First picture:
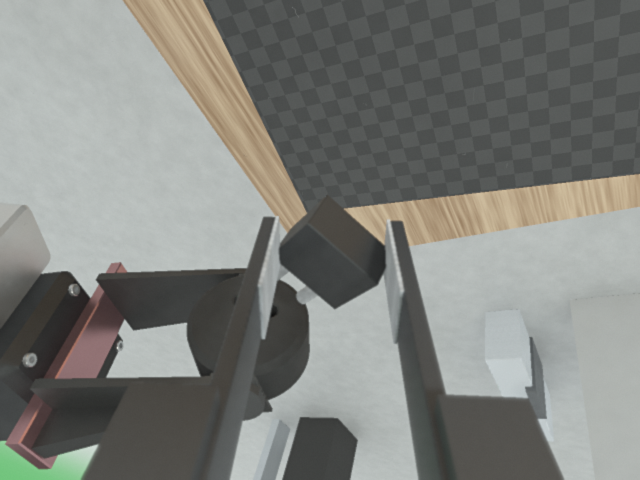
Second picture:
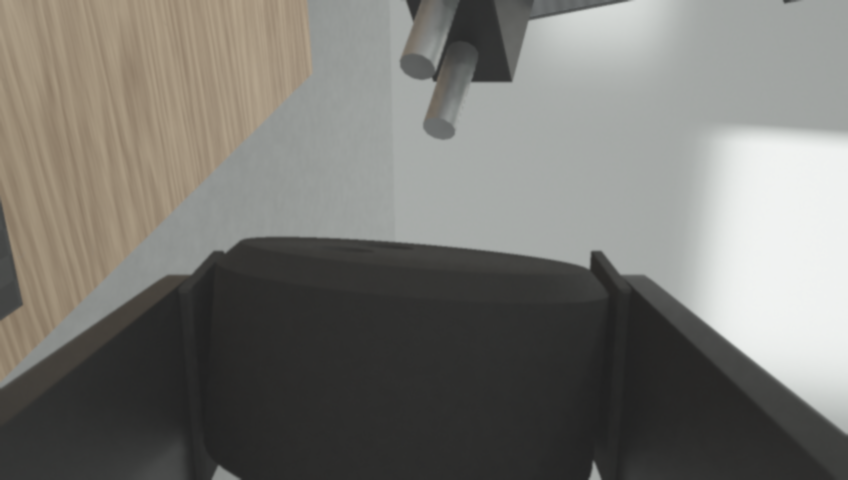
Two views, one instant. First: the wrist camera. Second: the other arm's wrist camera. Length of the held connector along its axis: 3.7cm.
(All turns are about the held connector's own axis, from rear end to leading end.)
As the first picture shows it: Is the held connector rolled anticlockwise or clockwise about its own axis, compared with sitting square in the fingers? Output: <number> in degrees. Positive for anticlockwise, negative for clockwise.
-26
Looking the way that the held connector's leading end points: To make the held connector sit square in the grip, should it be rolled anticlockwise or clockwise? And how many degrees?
26 degrees anticlockwise
